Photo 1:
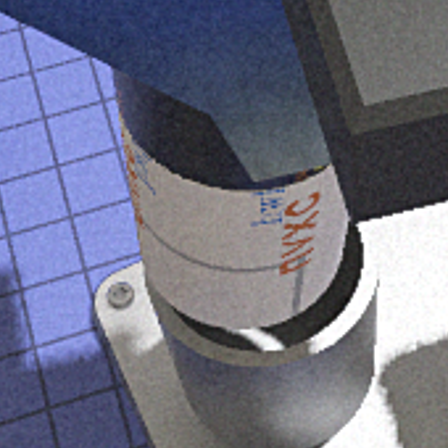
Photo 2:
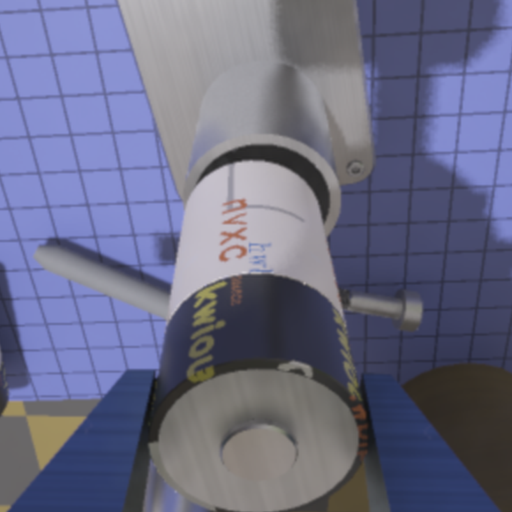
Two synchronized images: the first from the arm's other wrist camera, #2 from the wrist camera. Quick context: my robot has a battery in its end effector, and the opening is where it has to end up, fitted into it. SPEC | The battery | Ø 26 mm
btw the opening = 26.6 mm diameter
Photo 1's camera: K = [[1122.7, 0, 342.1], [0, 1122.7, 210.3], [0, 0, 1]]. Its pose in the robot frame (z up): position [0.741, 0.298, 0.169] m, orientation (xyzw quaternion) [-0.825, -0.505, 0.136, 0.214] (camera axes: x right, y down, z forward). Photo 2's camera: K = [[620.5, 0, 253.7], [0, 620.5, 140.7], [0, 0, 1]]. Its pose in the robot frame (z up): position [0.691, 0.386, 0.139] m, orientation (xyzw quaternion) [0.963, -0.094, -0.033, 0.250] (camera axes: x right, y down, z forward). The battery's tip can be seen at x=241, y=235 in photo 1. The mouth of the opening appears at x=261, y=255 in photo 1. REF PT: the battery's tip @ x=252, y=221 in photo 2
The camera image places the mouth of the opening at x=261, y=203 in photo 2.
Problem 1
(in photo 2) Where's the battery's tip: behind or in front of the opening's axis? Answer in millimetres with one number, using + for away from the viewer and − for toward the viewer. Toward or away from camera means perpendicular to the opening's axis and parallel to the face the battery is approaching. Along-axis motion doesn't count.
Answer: 2
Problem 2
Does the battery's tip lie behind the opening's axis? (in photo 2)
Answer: Yes
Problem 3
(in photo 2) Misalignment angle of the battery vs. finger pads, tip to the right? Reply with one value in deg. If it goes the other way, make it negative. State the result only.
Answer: -2
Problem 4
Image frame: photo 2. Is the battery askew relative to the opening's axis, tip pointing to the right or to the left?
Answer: Left
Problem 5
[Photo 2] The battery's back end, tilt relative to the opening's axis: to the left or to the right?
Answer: Right
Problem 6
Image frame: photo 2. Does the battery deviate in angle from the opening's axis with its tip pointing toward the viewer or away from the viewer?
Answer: Away
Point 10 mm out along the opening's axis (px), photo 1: x=255, y=218
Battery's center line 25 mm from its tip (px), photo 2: x=254, y=306
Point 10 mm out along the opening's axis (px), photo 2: x=261, y=235
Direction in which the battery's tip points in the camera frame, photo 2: [-0.02, -0.41, 0.91]
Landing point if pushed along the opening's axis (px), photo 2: x=252, y=211
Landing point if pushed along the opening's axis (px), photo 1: x=244, y=247
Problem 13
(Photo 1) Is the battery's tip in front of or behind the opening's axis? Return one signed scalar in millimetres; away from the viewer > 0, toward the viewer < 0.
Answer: 2
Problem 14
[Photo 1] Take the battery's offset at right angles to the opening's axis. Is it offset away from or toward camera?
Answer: Away
